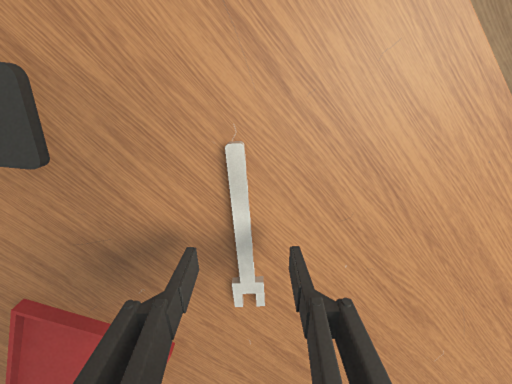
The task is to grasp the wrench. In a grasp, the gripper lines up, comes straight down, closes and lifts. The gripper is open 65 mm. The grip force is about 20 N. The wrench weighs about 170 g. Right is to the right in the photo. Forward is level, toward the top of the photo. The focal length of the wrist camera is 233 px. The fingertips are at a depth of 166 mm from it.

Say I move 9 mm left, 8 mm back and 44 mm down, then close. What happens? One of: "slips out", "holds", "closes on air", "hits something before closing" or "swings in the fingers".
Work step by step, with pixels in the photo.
Open fingertips: (200, 232) and (272, 231)
Their height above the table: 2 mm
Way in: clear.
The fingers overlap it by 6 mm from their tips.
Width at the pads: 15 mm
Once gripped, the pads press on it head-on.
Weight: about 170 g
Center of mass: (244, 243), 11 mm horizontally from the middle of where it's gripped
The pads can hold that.
Answer: holds

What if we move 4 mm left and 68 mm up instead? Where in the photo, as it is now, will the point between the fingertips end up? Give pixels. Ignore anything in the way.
(226, 360)

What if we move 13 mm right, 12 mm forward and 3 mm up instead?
(262, 247)
